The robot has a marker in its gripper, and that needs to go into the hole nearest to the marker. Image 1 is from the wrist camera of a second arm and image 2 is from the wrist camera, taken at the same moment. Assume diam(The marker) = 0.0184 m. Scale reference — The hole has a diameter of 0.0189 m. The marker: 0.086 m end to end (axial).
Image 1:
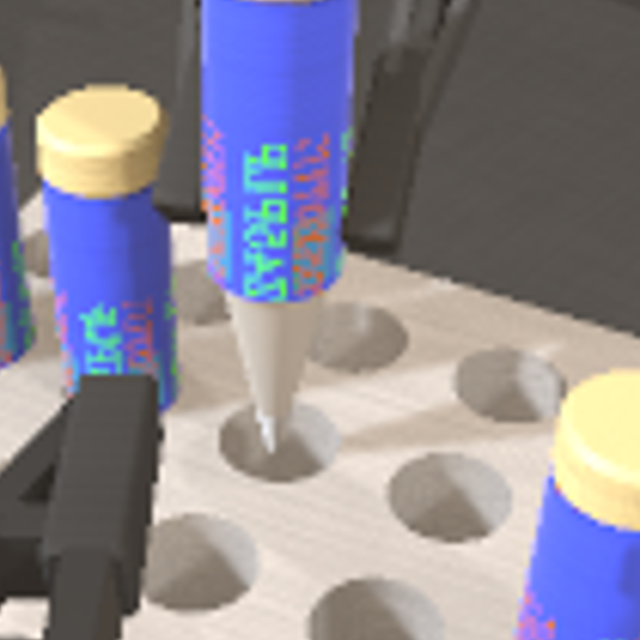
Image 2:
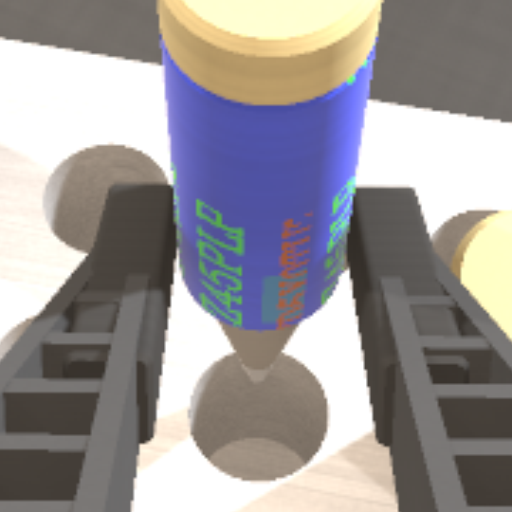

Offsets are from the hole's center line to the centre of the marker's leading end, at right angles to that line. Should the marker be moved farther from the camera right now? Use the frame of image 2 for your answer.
No
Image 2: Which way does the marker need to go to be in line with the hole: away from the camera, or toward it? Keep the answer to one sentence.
It needs to go toward the camera.
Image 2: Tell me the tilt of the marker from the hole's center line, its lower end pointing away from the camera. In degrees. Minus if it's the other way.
0
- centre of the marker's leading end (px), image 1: (274, 447)
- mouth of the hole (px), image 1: (279, 439)
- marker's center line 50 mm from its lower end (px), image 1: (276, 169)
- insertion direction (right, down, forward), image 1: [-0.05, 0.76, 0.65]
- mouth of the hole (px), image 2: (258, 413)
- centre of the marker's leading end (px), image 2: (257, 376)
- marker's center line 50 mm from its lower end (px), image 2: (263, 187)
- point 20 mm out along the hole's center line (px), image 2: (260, 353)
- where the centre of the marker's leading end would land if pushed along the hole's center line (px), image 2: (256, 383)
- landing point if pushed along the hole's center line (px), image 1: (273, 458)
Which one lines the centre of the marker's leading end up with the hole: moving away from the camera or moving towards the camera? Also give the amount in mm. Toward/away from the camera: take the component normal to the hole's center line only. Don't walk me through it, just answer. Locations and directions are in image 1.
away, 4.2 mm
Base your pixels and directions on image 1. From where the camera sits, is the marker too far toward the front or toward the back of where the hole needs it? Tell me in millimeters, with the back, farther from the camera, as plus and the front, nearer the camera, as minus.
-4.2 mm
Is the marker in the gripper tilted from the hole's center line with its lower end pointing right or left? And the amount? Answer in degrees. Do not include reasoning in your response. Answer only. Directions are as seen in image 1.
0 degrees
